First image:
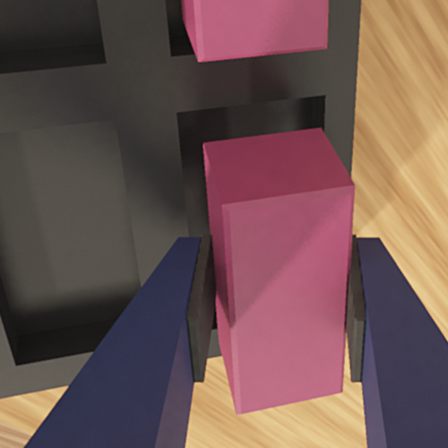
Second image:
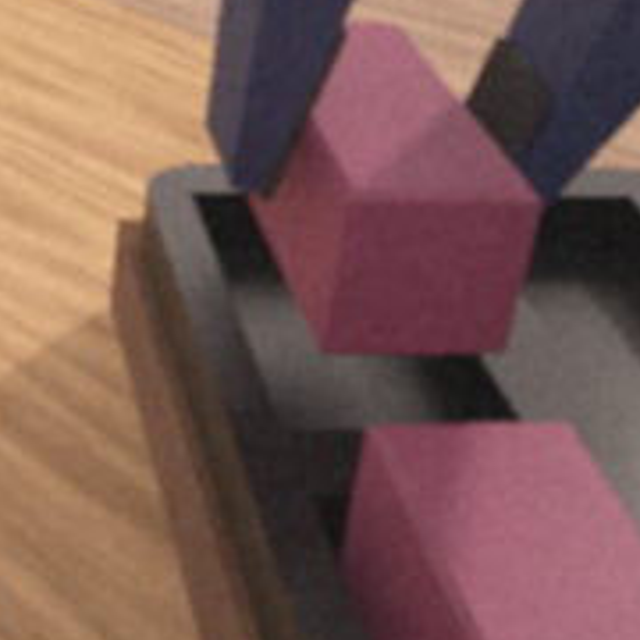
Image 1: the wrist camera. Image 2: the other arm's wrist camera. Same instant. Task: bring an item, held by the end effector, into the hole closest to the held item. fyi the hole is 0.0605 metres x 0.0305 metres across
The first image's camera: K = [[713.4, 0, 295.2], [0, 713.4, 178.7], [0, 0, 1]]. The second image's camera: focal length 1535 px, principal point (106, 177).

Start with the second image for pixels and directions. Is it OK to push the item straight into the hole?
Yes. It's lined up and straight, so guide it straight in.
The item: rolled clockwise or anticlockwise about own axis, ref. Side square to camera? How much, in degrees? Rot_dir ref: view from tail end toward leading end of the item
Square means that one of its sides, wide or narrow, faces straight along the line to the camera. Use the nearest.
21.1 degrees anticlockwise
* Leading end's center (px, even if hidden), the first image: (264, 241)
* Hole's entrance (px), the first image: (256, 223)
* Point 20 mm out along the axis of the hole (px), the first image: (277, 281)
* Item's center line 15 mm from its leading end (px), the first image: (281, 287)
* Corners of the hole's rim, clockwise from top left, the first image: (176, 112), (325, 94), (319, 310), (198, 332)
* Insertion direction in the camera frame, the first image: [-0.26, -0.54, 0.80]
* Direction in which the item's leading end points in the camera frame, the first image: [-0.26, -0.53, 0.81]
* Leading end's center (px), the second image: (351, 248)
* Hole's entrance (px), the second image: (338, 295)
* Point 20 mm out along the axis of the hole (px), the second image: (361, 167)
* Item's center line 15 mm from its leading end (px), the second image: (369, 148)
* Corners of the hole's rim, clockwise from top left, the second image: (189, 192), (379, 193), (525, 425), (284, 430)
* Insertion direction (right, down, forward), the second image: [-0.08, 0.89, 0.45]
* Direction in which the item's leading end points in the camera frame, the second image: [-0.08, 0.89, 0.46]
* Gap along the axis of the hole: 8.6 mm
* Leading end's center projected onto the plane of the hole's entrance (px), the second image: (341, 302)
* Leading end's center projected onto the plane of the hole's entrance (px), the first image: (256, 217)
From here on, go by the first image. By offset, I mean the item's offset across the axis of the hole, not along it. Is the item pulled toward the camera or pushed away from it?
pulled
